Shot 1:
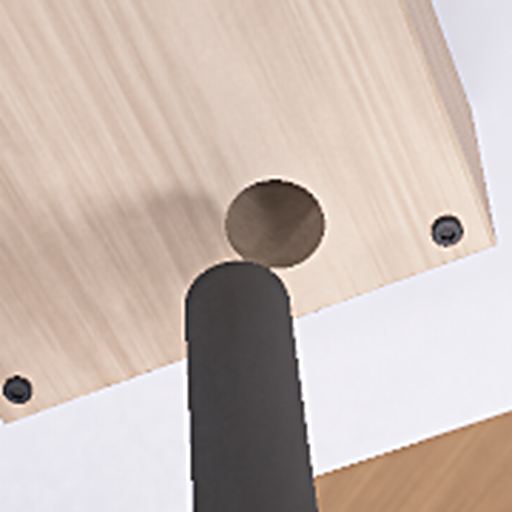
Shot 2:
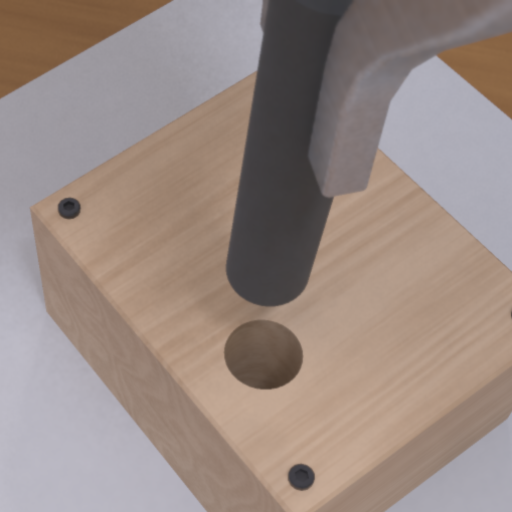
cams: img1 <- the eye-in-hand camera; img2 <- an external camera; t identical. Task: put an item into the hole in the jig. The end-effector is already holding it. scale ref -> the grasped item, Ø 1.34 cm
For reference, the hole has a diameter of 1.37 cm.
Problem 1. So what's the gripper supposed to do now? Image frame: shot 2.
Tilt the item's back end 4 deg away from the viewer, pivoting on its tip. Move the item 2 mm to the right and 4 mm toward the viewer. Then guide it straight in.
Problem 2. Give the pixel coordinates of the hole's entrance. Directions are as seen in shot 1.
(275, 225)
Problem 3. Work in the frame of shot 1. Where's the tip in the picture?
(236, 300)
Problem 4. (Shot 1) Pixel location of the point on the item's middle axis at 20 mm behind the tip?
(244, 391)
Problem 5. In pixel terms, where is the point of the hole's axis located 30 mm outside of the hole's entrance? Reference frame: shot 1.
(273, 348)
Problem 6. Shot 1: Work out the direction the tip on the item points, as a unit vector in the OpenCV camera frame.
[-0.06, -0.67, 0.74]
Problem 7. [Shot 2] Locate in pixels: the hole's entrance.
(263, 354)
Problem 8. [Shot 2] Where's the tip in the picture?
(266, 273)
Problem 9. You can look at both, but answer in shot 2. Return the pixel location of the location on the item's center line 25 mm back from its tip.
(285, 194)
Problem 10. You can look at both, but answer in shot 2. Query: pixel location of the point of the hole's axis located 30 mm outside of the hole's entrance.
(279, 264)
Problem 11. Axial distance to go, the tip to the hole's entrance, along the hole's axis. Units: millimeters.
20 mm
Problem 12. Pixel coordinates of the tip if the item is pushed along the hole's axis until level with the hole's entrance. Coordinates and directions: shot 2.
(257, 330)
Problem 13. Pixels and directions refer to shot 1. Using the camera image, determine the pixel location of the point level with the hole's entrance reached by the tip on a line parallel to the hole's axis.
(240, 223)
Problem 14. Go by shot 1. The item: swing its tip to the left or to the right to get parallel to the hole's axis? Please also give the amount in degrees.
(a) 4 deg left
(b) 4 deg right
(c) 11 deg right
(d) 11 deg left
b
